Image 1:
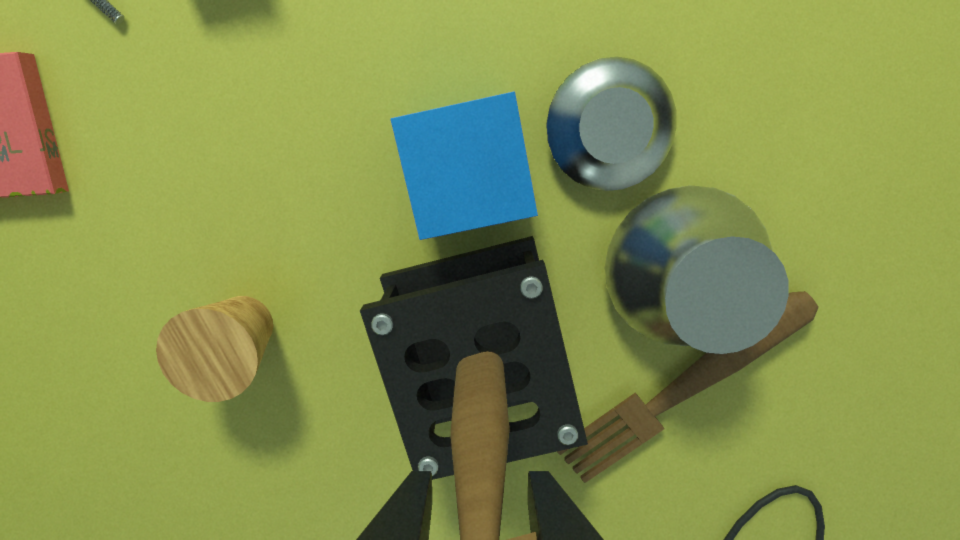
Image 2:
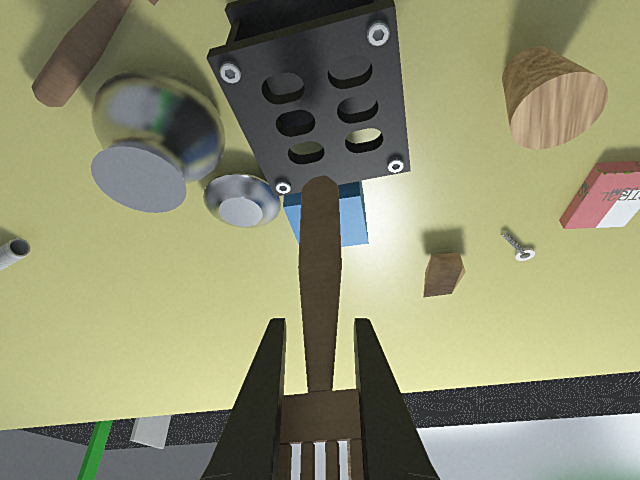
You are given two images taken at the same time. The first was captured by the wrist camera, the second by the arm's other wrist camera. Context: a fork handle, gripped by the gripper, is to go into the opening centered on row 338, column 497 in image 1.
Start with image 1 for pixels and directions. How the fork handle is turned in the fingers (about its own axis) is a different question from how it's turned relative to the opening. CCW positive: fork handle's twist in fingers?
+18°
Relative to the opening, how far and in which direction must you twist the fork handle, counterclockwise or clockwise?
Twist it 3° clockwise.
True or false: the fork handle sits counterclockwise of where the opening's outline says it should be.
True.
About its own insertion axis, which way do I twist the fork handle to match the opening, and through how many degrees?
Clockwise, through 3 degrees.
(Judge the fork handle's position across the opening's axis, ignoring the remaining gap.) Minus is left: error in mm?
-5 mm
